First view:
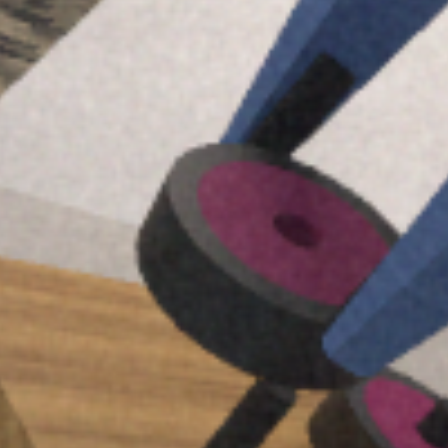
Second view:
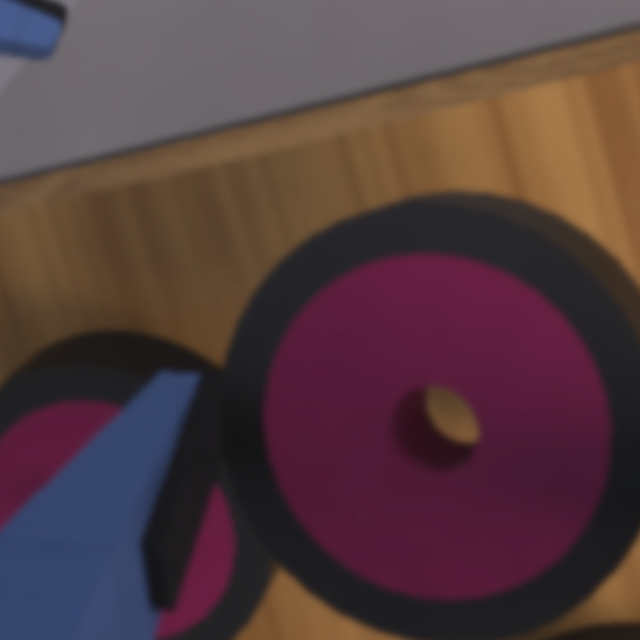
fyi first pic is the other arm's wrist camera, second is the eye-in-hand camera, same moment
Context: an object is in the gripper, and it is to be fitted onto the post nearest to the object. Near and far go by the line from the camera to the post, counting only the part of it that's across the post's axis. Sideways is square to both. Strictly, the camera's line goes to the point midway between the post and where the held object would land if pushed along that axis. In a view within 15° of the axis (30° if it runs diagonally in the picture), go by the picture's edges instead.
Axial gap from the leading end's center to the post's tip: 1.6 cm
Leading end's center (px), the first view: (259, 295)
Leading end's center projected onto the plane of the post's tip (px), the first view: (207, 364)
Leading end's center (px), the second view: (467, 401)
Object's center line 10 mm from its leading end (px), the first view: (286, 250)
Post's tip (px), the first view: (280, 386)

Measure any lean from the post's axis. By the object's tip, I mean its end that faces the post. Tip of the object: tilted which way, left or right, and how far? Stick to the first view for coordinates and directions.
5° to the right
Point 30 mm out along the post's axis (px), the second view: (464, 601)
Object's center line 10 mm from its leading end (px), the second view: (444, 421)

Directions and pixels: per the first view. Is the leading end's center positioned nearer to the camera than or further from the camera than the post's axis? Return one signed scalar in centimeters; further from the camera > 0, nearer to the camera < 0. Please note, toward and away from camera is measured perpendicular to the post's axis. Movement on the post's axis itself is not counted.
-1.2
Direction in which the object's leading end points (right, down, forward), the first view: [-0.38, 0.70, 0.60]
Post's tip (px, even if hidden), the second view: (502, 479)

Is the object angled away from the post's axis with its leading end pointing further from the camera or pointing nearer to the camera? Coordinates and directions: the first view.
Further

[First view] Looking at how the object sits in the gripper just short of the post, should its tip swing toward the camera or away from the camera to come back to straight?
Its tip should swing 11° toward the camera.

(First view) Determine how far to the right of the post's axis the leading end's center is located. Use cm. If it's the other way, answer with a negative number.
-1.2

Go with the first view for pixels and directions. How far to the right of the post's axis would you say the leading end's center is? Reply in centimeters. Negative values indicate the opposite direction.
-1.2
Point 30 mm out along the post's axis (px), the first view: (380, 260)
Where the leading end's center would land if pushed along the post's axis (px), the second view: (488, 348)
